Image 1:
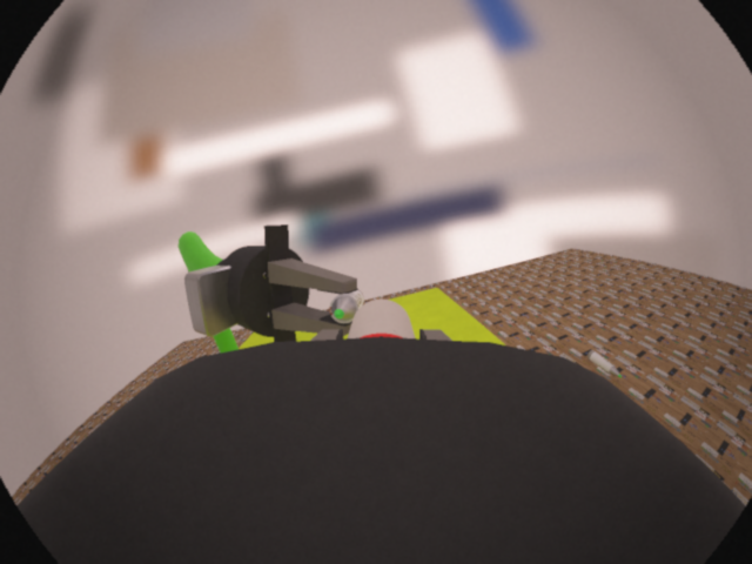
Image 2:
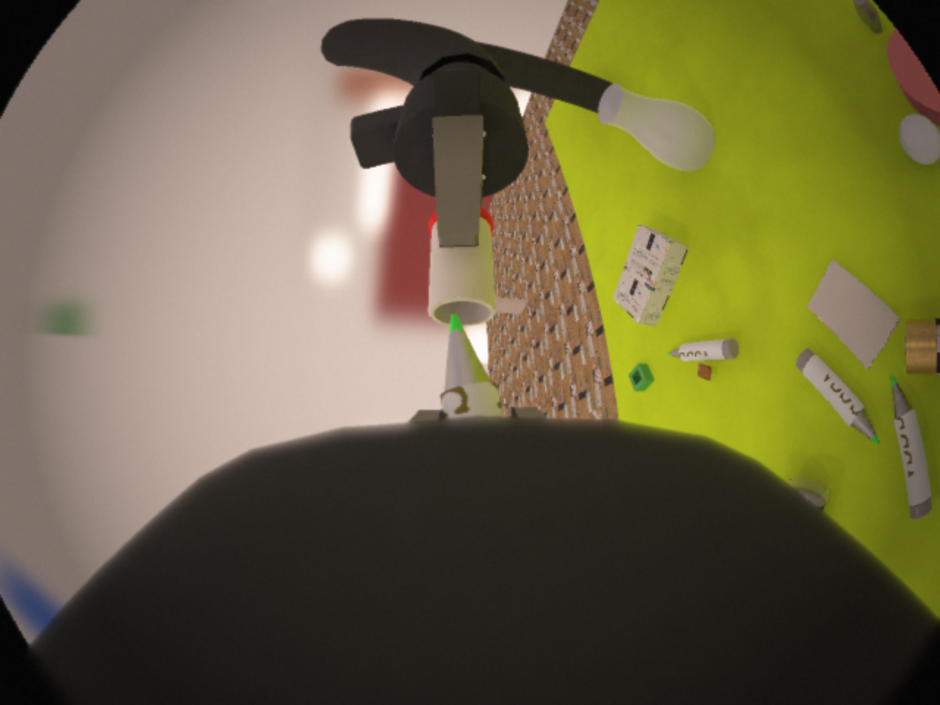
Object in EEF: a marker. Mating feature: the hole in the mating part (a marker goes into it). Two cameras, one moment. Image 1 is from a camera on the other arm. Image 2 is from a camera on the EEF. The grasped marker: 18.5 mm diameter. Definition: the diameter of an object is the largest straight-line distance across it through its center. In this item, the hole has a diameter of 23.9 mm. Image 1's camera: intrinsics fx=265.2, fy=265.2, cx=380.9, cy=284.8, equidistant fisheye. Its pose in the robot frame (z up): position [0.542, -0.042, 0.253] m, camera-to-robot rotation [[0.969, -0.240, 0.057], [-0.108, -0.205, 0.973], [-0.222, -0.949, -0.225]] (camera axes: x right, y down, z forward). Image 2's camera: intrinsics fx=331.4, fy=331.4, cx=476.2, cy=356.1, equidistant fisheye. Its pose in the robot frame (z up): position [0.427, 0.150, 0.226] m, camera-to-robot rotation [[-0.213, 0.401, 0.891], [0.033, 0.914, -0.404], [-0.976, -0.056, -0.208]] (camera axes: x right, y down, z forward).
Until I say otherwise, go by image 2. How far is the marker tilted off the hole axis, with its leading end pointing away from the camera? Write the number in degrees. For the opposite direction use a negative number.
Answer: 1.2

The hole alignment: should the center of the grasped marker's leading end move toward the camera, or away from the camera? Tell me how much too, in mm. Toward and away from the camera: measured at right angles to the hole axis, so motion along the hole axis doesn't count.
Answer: away, 23 mm

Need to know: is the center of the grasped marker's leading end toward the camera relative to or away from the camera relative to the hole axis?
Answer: toward

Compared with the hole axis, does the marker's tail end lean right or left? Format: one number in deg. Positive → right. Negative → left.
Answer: 9.6

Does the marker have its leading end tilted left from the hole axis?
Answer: yes
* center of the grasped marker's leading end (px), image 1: (337, 315)
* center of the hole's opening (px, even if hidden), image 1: (381, 327)
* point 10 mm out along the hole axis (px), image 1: (381, 320)
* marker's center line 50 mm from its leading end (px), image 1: (348, 304)
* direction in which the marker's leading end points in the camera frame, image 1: [0.01, 0.04, -1.00]
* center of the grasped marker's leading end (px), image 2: (453, 315)
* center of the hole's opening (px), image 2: (462, 314)
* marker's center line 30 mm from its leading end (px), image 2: (470, 400)
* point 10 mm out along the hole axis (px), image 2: (462, 336)
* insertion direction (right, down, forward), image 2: [-0.03, -0.95, 0.30]
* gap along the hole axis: 11 mm
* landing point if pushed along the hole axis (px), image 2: (453, 286)
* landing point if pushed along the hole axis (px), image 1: (333, 323)

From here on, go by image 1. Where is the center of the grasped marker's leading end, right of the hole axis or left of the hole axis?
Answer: left
